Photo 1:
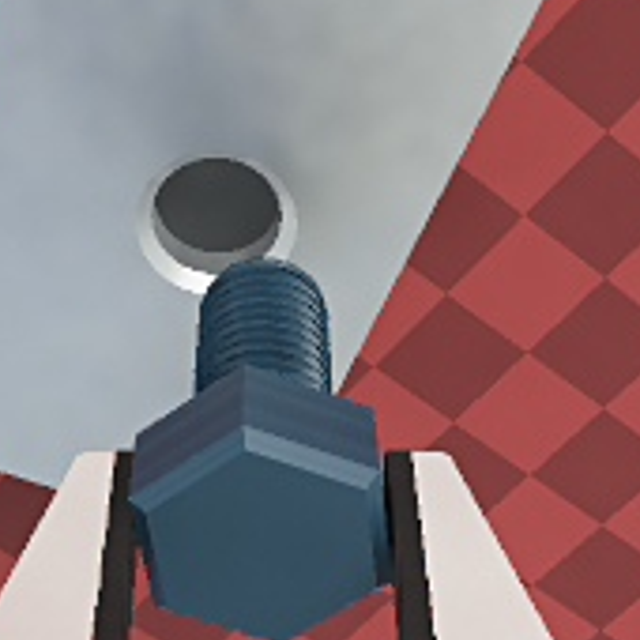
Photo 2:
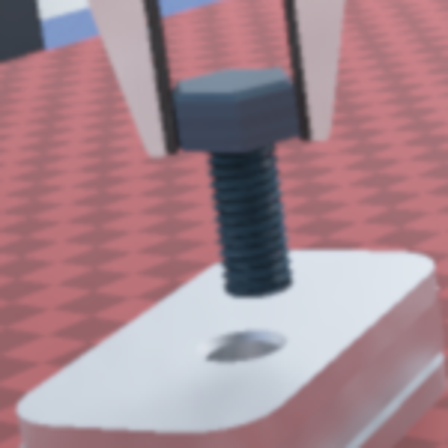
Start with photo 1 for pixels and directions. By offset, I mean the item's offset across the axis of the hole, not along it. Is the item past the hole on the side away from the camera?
Yes
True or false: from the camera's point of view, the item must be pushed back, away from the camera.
False
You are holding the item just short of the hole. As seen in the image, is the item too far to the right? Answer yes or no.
Yes
